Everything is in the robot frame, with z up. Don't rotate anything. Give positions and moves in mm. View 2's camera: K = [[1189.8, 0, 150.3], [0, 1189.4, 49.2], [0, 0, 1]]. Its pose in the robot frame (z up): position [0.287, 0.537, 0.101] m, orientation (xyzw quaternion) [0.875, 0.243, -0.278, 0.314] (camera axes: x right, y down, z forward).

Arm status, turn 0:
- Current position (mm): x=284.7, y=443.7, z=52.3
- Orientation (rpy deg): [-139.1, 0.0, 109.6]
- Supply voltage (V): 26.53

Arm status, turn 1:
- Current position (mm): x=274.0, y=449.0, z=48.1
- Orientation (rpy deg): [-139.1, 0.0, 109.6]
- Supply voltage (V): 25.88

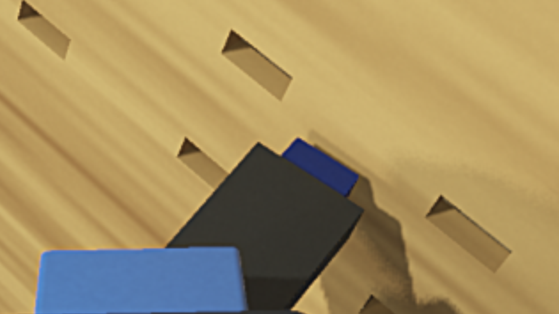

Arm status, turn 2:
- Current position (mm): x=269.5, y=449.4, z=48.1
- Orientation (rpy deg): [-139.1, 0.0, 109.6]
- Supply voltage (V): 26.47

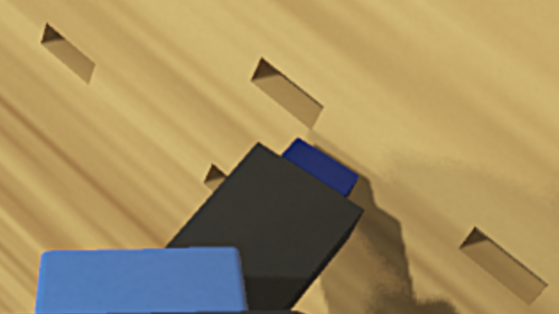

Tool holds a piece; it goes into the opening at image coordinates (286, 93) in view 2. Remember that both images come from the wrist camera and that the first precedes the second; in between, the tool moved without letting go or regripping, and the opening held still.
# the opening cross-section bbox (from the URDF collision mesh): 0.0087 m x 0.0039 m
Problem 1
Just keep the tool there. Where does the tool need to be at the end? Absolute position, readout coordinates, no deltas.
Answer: x=269.5, y=449.4, z=48.1

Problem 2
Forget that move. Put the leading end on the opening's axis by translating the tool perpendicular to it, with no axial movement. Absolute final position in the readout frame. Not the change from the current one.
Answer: x=261.6, y=452.0, z=48.1
